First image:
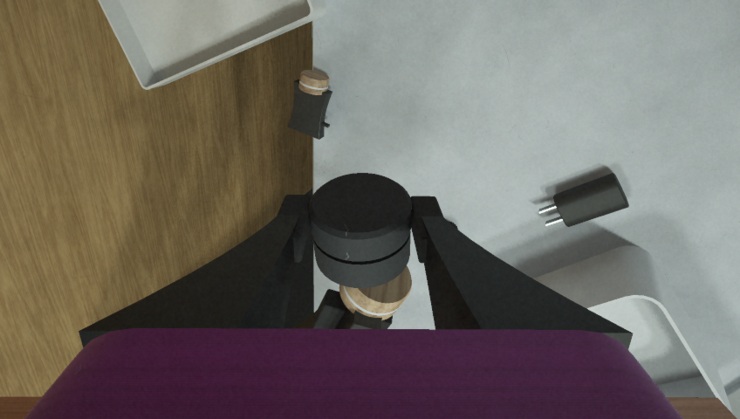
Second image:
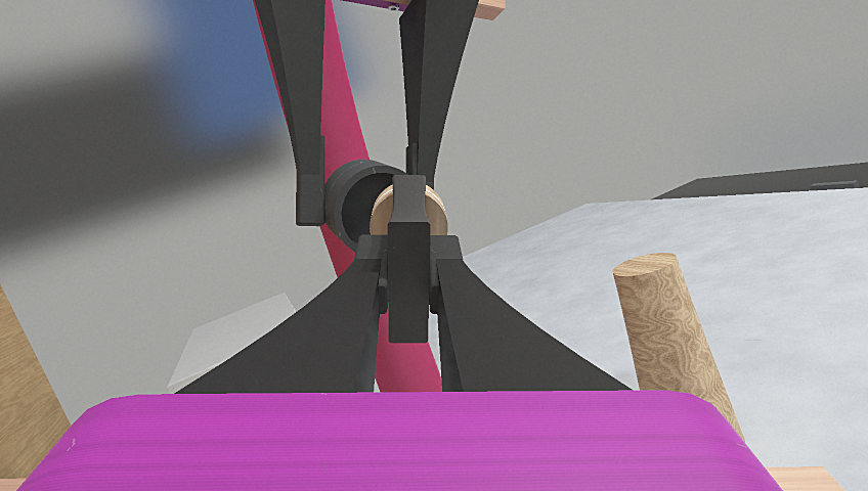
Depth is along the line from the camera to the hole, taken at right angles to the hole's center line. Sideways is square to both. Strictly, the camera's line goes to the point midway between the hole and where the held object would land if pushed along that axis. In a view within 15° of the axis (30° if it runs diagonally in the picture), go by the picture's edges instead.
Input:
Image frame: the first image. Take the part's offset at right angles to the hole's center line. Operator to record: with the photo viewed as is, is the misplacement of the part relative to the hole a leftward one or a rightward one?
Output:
Rightward
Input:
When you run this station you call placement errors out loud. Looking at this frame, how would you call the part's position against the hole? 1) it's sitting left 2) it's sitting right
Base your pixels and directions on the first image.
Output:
2
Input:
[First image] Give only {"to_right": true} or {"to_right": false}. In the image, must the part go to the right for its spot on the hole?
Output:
{"to_right": false}
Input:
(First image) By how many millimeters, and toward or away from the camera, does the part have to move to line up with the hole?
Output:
1.4 mm away from the camera.
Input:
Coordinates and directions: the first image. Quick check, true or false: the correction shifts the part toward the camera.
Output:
False
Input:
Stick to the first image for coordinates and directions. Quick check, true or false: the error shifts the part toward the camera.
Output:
True
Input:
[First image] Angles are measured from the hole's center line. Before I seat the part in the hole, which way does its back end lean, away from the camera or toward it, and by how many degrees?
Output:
Away from the camera, by 10 degrees.
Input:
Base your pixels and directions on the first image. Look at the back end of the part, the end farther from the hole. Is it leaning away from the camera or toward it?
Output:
Away
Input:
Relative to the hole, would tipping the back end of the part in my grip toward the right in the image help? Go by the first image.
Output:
Yes
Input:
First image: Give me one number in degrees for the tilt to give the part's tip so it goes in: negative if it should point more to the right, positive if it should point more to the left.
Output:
+20°
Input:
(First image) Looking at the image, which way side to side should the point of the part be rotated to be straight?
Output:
Left
